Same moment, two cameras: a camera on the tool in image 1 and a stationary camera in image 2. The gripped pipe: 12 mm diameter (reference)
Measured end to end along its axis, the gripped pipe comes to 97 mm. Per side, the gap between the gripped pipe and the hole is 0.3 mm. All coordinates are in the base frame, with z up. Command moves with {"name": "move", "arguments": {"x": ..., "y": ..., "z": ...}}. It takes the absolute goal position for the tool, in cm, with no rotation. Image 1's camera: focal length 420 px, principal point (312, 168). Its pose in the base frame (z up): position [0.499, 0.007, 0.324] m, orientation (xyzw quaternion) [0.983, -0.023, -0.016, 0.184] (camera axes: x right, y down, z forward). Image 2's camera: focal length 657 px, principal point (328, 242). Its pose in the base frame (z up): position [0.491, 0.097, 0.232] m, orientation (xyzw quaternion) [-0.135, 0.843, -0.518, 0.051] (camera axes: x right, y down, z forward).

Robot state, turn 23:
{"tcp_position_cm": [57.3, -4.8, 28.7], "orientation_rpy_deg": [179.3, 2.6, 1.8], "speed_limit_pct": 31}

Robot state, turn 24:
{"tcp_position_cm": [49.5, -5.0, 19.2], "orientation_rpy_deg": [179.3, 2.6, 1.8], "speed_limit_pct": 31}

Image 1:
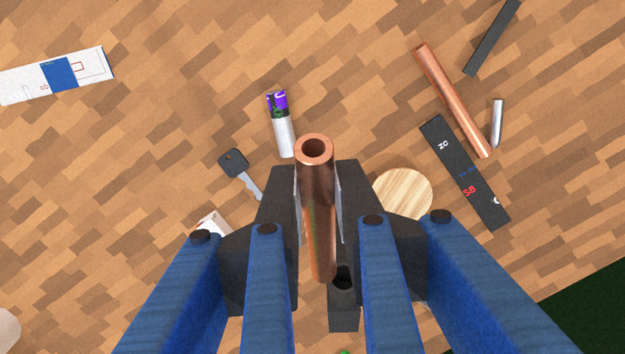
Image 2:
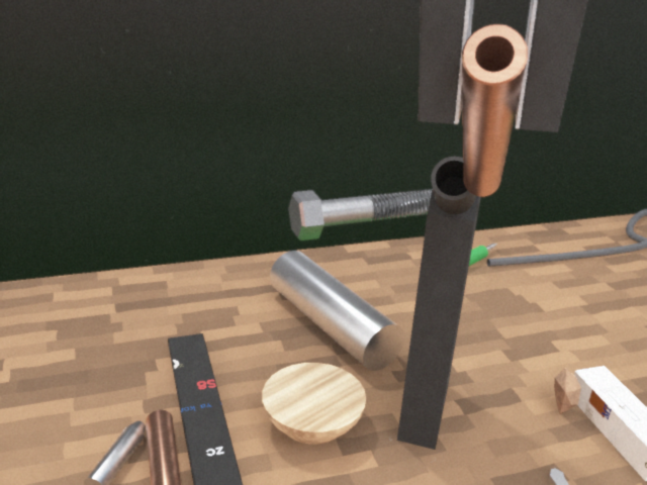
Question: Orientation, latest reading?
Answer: [179.3, 2.6, 1.8]

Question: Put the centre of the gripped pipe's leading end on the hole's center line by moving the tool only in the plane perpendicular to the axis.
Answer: {"name": "move", "arguments": {"x": 50.5, "y": -5.0, "z": 19.2}}

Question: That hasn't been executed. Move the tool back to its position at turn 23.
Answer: {"name": "move", "arguments": {"x": 57.3, "y": -4.8, "z": 28.7}}
